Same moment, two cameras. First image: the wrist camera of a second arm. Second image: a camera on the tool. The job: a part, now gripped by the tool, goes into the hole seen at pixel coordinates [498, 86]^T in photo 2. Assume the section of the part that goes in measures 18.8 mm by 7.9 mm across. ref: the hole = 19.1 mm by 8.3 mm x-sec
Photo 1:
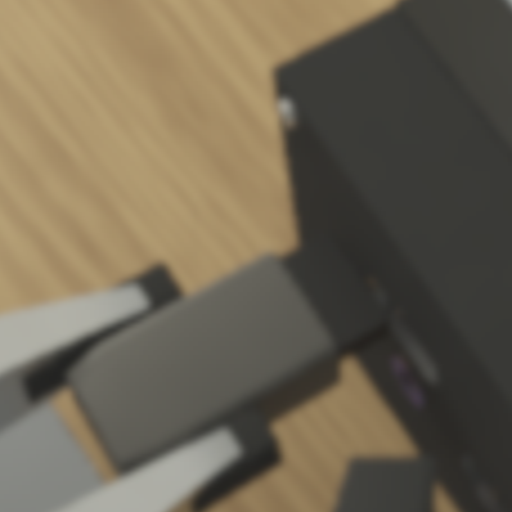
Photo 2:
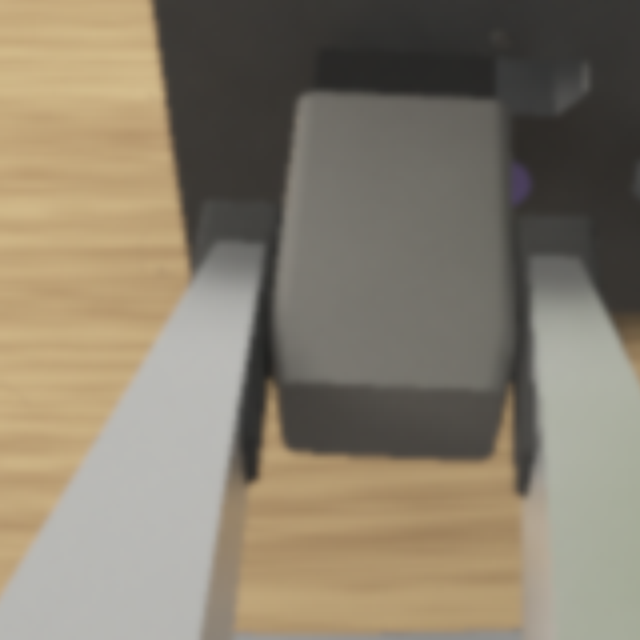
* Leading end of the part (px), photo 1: [360, 285]
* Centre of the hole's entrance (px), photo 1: [404, 335]
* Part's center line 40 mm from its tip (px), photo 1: [127, 418]
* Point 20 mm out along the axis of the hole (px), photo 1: [291, 403]
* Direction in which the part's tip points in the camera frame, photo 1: [0.81, -0.41, 0.43]
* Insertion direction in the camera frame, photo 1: [0.81, -0.42, 0.41]
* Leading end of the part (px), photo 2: [405, 78]
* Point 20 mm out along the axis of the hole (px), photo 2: [500, 223]
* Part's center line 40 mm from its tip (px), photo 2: [391, 378]
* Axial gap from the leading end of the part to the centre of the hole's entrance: 1.7 mm
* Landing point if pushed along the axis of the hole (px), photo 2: [406, 67]
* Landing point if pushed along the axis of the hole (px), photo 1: [369, 279]
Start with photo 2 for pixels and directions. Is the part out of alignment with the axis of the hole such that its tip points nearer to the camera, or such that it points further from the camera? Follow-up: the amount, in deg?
Further, 1°
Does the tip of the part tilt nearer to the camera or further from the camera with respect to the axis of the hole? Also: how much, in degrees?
Further, 1°
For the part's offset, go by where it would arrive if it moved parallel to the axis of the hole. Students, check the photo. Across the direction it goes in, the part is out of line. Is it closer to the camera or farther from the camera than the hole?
Closer
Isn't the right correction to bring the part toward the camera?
No
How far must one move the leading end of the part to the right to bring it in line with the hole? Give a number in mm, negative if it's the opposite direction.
10.1
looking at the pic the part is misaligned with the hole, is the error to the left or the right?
to the left
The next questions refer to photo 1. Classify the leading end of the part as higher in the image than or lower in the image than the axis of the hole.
Higher
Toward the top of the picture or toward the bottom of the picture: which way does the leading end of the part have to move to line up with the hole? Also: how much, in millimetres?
Down, 10.2 mm
